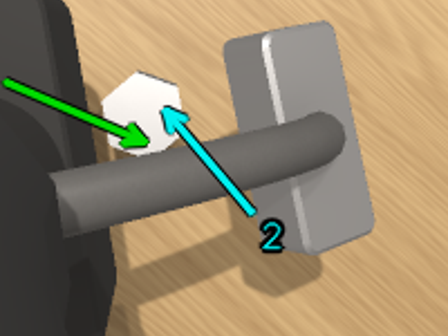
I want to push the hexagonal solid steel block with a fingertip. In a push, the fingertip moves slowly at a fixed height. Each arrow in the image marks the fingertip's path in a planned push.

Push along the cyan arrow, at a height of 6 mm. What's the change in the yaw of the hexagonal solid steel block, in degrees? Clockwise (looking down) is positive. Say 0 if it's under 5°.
-33
